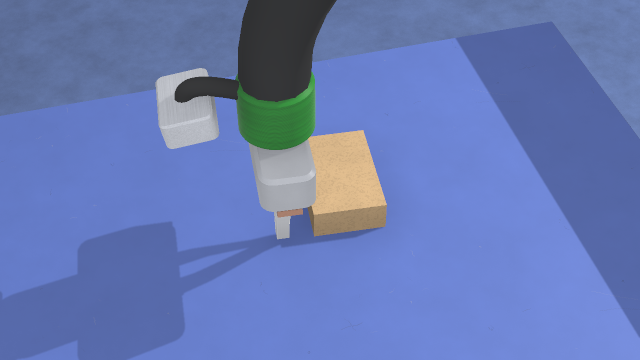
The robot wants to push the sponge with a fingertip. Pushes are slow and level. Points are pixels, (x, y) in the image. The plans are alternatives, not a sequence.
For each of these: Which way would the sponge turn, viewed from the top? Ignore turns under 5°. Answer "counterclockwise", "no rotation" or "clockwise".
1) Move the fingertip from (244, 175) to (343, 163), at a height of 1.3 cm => clockwise
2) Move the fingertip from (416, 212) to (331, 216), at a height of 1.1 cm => clockwise
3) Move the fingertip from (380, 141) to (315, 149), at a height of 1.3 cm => counterclockwise
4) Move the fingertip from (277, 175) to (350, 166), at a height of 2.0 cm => clockwise
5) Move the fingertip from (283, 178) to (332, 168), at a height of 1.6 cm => clockwise
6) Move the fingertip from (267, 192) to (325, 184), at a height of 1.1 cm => no rotation
